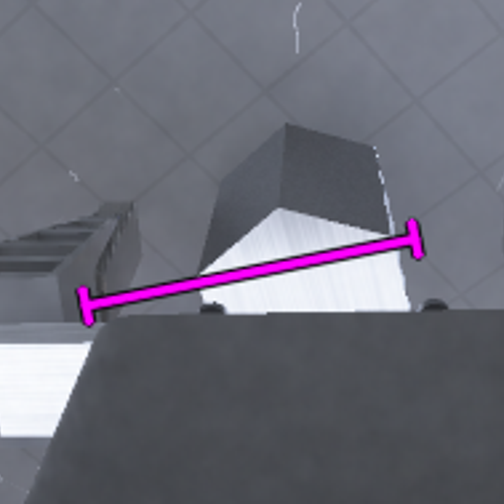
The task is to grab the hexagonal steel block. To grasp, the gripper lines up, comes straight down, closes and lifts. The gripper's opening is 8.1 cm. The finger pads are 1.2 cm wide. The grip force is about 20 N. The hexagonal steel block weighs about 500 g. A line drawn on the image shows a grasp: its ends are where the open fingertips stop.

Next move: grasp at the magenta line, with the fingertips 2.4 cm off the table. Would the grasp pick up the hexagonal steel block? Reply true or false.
true
